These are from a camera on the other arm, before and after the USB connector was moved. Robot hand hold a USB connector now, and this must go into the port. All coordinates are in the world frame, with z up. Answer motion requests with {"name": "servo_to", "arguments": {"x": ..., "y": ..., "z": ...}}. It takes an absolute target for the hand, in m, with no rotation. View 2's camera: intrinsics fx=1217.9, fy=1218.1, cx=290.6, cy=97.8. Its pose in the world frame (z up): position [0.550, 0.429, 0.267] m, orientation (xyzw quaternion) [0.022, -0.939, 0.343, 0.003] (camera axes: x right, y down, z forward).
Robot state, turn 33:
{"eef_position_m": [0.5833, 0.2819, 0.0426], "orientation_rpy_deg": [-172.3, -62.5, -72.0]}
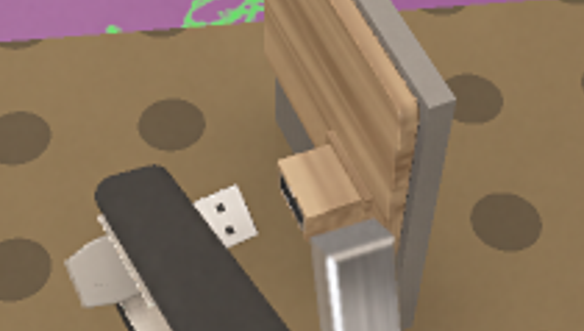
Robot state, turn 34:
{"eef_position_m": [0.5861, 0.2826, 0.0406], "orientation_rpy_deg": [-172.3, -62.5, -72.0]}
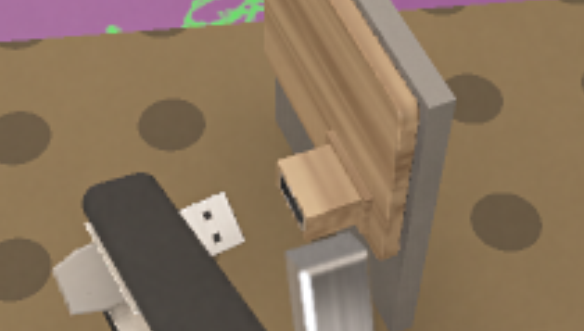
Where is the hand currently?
[0.5861, 0.2826, 0.0406]
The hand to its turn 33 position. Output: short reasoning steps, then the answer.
Now at [0.5861, 0.2826, 0.0406]
Move by [-0.0028, -0.0007, 0.0020]
x: 0.5861 - 0.0028 = 0.5833
y: 0.2826 - 0.0007 = 0.2819
z: 0.0406 + 0.0020 = 0.0426
Answer: {"name": "servo_to", "arguments": {"x": 0.5833, "y": 0.2819, "z": 0.0426}}
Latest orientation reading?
[-172.3, -62.5, -72.0]
